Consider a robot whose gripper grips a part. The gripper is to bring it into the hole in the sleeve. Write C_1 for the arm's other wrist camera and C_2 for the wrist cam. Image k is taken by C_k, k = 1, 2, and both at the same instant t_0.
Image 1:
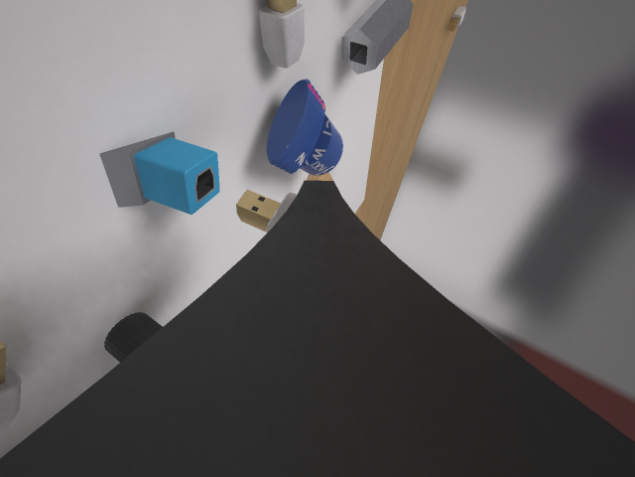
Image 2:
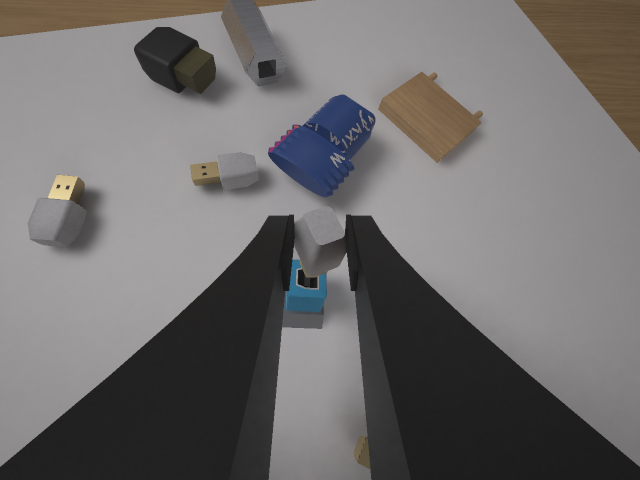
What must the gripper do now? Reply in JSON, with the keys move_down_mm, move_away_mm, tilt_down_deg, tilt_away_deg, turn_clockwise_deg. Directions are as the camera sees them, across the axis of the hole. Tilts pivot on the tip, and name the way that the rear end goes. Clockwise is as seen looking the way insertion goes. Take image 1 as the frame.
{"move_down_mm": -1.9, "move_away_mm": 2.0, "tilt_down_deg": -3, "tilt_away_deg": 5, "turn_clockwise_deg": 25}
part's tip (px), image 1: (244, 203)
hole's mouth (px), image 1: (205, 183)
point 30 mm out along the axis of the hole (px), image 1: (296, 214)
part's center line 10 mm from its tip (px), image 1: (274, 216)
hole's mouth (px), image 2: (307, 277)
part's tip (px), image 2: (312, 266)
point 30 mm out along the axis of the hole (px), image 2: (317, 235)
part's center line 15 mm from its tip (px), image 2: (317, 248)
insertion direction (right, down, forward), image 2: [-0.14, 0.53, 0.83]
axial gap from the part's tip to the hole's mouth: 14.9 mm
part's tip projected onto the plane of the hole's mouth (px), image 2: (308, 284)
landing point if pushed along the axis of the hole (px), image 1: (199, 188)
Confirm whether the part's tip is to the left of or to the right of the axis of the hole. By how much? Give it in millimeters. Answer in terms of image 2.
0.7 mm right
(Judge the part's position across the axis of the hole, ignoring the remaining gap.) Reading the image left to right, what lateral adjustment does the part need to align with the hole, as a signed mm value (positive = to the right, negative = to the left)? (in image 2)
-0.7 mm
